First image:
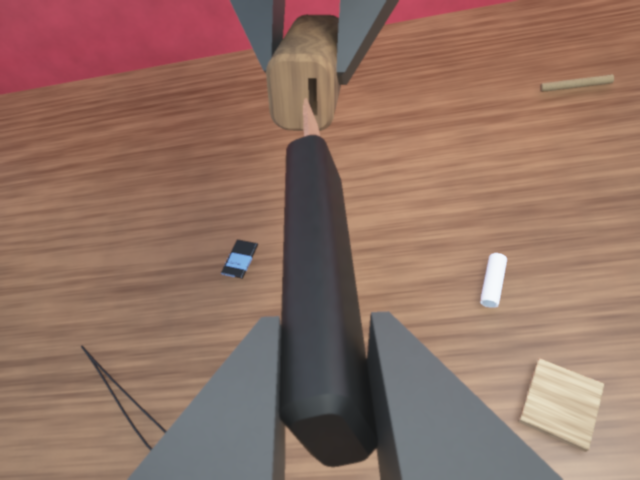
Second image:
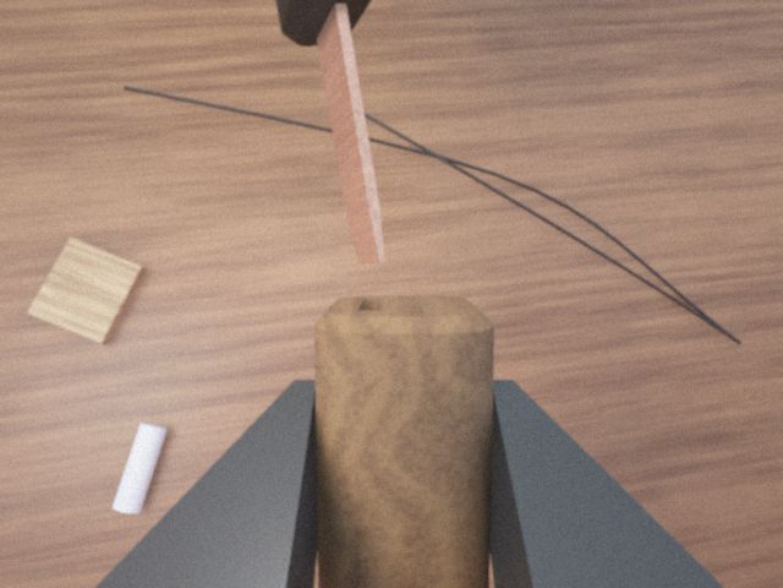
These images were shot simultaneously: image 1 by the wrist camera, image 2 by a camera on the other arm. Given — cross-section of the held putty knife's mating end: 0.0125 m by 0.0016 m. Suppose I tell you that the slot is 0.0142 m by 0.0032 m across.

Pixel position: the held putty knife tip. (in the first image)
(311, 111)
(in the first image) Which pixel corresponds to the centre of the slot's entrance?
(312, 97)
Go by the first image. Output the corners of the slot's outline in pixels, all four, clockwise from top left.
(307, 77), (316, 78), (317, 115), (309, 115)
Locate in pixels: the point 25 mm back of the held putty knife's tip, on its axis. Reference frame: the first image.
(313, 145)
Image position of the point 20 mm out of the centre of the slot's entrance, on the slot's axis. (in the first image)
(304, 120)
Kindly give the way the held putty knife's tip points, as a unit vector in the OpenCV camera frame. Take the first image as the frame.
[-0.04, -0.65, 0.76]
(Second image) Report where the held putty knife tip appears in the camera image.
(371, 263)
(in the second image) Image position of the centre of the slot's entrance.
(371, 304)
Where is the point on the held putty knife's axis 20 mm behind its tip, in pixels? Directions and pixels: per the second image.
(349, 134)
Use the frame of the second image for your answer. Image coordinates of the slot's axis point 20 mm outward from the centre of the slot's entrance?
(370, 170)
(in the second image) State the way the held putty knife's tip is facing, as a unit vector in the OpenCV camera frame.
[0.16, 0.98, 0.09]
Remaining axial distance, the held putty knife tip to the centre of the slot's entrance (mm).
6.1 mm
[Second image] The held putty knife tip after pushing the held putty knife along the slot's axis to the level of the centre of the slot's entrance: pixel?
(371, 302)
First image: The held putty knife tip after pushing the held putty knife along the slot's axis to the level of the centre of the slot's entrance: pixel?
(313, 105)
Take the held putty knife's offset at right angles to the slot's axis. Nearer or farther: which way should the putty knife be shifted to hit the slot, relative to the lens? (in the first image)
Nearer
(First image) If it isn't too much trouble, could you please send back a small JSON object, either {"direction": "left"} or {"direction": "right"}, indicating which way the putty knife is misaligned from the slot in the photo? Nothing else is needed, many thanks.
{"direction": "right"}
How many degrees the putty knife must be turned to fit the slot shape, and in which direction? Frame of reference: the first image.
19° clockwise
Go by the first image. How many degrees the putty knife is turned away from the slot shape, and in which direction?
19° counterclockwise
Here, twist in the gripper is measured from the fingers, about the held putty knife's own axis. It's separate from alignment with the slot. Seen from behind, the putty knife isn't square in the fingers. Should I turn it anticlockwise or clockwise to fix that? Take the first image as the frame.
clockwise
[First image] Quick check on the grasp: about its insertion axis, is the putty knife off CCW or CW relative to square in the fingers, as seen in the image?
CCW
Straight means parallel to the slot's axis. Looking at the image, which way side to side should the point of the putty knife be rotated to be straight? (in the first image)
Right
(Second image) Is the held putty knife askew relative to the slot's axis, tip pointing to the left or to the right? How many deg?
9° right
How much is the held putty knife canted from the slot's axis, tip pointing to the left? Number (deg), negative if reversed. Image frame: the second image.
-9
